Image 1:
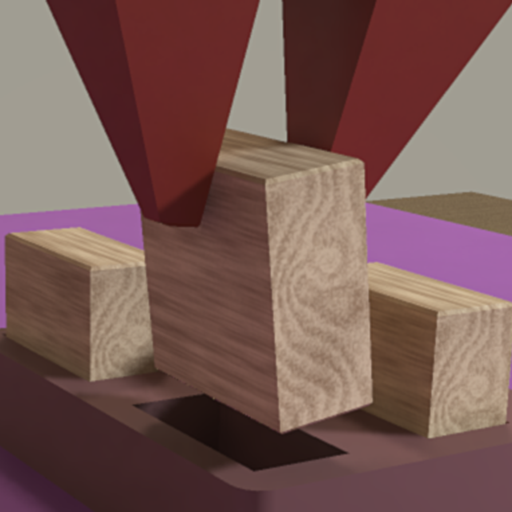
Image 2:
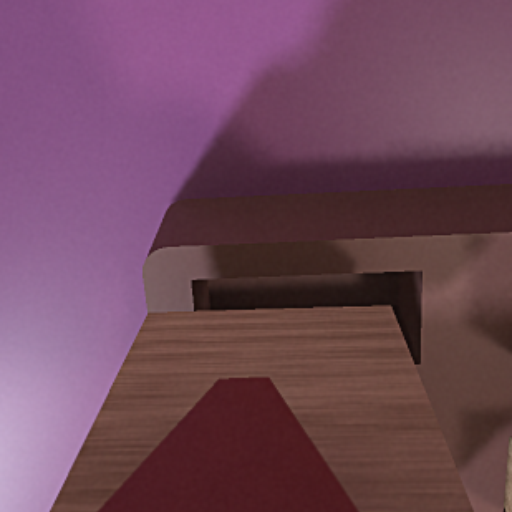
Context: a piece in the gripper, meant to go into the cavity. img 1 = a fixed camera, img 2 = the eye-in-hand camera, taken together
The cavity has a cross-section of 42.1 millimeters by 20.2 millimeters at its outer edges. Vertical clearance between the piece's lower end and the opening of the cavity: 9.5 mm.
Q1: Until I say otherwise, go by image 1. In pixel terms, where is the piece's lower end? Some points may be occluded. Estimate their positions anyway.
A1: (258, 387)
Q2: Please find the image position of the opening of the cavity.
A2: (235, 428)
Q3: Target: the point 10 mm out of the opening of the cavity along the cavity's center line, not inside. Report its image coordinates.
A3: (237, 375)
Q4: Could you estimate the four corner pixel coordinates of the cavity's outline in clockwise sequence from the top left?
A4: (131, 404), (220, 391), (349, 453), (253, 471)
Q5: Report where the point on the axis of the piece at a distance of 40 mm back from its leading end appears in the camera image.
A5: (243, 164)
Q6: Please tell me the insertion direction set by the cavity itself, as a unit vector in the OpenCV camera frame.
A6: [-0.02, 0.96, 0.30]
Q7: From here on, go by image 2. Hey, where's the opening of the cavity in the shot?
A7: (307, 322)
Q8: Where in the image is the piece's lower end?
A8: (270, 358)
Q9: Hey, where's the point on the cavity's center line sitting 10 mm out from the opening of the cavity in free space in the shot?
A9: (311, 359)
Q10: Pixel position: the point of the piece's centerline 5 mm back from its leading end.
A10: (270, 376)
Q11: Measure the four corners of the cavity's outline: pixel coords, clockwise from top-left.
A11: (190, 279), (422, 270), (420, 364), (200, 371)
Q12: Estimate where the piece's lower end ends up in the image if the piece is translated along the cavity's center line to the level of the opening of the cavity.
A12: (270, 324)
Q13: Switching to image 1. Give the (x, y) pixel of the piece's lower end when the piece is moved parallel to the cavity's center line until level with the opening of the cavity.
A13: (256, 438)
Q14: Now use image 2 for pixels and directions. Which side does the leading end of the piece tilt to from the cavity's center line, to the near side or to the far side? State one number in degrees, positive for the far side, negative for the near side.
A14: 8
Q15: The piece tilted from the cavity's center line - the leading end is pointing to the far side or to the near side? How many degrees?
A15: far side, 8°
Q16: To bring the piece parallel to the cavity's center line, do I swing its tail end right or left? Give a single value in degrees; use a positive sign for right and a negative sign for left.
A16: 1
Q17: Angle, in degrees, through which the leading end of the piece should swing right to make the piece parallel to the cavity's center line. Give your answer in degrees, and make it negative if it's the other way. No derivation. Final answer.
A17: -1
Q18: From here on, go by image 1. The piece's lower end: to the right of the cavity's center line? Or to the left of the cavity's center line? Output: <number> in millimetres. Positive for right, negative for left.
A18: 4
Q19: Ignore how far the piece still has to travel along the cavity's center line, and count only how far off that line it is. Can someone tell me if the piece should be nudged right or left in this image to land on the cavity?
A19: It should be nudged left.
